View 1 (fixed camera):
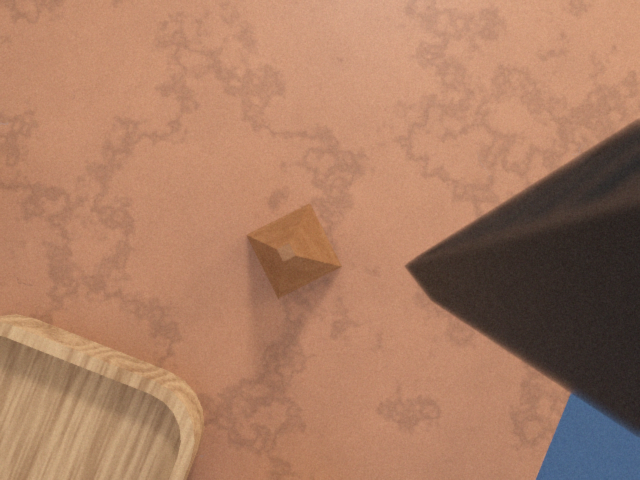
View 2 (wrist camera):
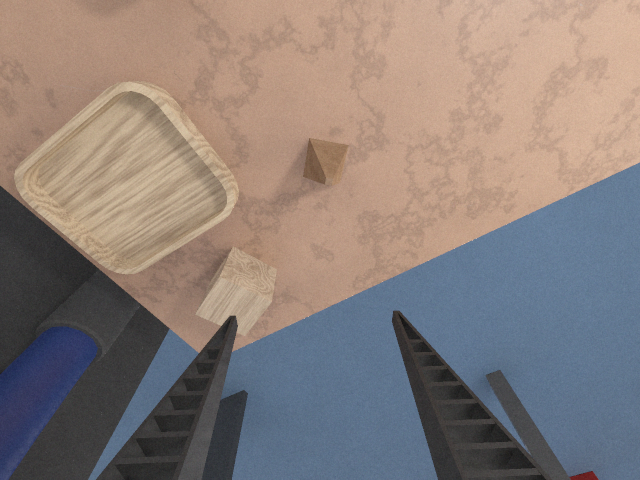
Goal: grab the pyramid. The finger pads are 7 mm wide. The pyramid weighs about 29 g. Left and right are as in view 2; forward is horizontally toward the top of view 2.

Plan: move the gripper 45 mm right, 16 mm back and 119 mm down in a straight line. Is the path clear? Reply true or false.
true
